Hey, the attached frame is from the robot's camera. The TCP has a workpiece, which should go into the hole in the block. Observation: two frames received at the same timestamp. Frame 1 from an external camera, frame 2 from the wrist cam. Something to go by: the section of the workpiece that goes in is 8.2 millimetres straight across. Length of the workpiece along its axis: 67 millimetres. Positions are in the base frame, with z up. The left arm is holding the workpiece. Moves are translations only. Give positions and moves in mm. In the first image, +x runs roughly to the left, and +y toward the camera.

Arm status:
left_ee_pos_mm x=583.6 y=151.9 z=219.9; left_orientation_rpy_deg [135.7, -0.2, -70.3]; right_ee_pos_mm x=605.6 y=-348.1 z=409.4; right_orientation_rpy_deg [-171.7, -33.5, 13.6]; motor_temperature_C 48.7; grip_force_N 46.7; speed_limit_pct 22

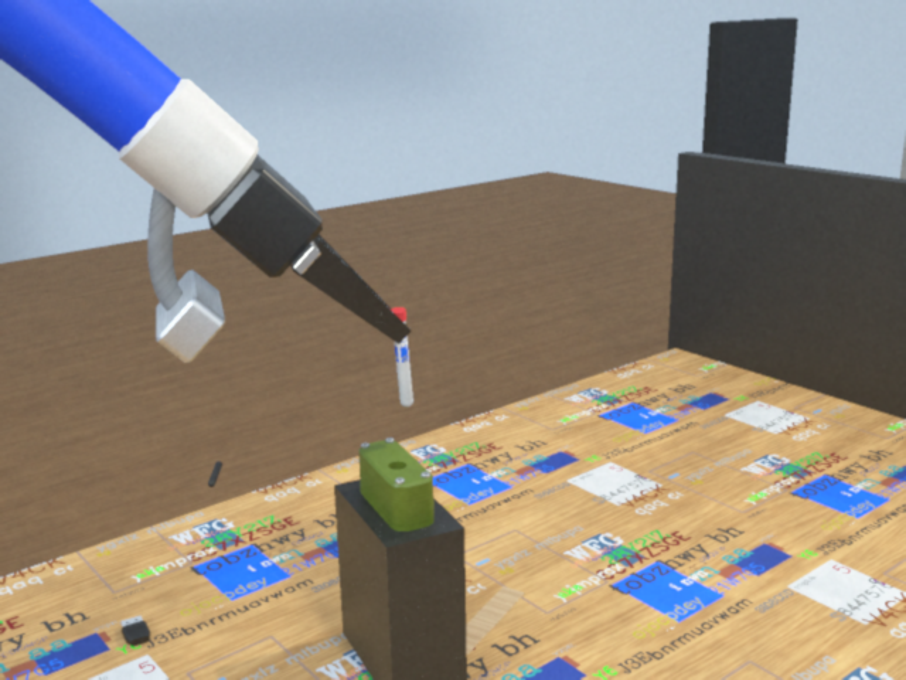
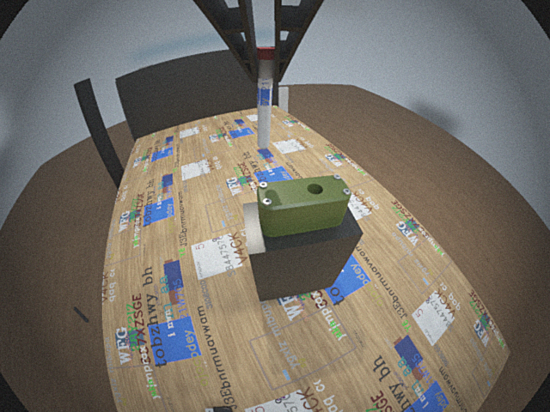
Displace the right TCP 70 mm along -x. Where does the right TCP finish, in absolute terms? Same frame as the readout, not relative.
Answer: x=535.6 y=-348.1 z=409.4

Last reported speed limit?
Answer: 22%
